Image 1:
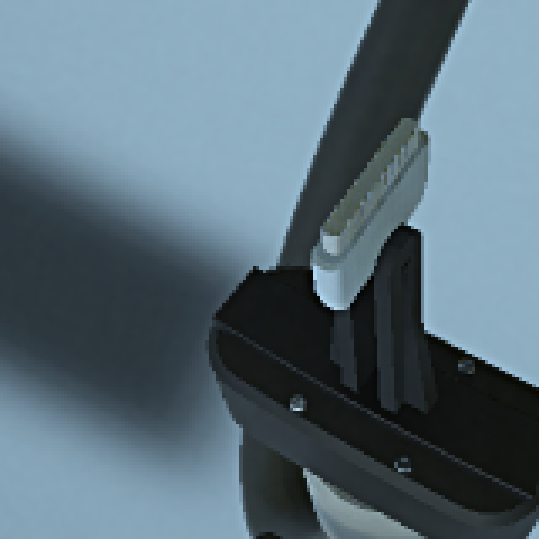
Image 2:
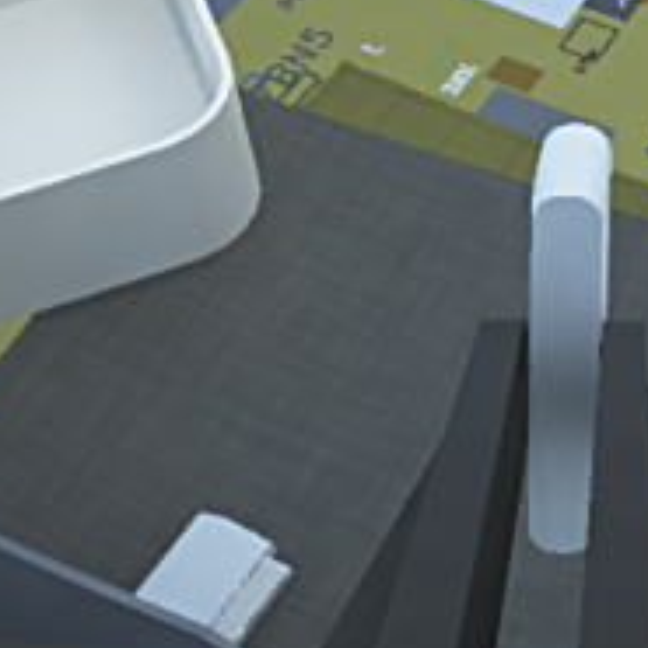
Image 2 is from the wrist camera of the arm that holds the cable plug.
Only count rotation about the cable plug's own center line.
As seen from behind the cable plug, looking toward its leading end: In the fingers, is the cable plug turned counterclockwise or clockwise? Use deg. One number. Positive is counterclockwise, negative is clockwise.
-2
